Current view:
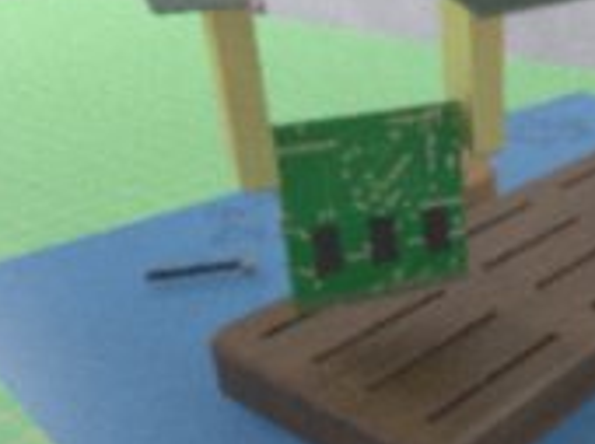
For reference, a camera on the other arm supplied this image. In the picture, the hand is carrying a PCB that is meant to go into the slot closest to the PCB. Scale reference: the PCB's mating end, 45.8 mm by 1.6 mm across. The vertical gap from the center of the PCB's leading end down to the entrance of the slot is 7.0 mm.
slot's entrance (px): [382, 323]
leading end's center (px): [384, 296]
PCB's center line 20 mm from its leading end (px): [377, 225]
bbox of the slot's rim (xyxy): [308, 288, 447, 363]
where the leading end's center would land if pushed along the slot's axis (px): [386, 319]
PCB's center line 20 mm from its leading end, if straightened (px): [377, 225]
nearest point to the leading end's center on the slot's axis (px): [380, 299]

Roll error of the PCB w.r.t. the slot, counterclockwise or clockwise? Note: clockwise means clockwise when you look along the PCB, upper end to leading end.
clockwise

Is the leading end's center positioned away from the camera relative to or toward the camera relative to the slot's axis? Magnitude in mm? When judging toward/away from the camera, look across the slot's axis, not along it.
away, 1.6 mm
